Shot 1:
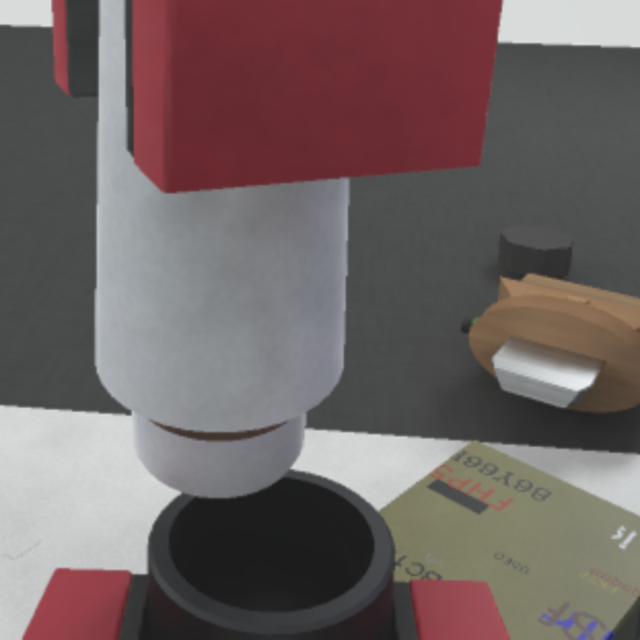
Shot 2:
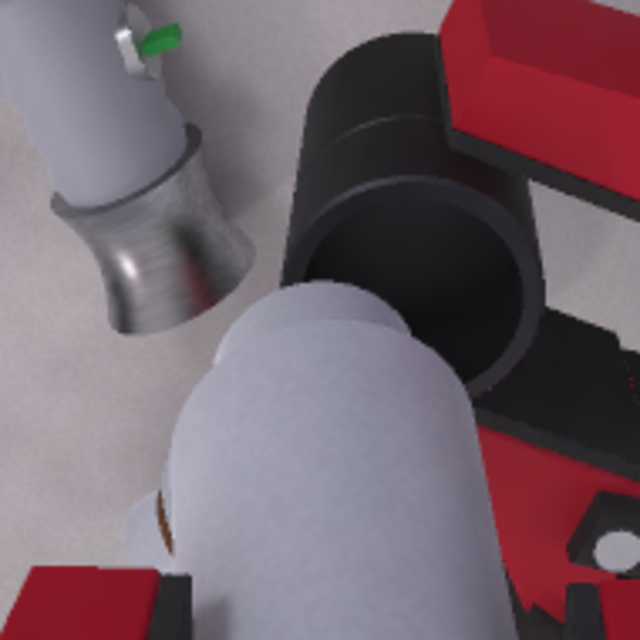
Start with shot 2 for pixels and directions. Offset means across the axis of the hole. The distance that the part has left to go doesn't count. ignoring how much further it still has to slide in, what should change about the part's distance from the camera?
make it closer

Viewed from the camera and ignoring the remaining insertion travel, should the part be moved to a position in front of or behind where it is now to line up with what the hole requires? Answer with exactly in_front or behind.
in_front

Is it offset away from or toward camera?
Away

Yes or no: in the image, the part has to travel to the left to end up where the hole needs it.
No

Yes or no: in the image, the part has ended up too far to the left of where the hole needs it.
Yes

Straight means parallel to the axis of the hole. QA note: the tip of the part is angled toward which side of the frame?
Left

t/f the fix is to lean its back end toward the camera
true

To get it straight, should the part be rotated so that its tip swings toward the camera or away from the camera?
Away from the camera
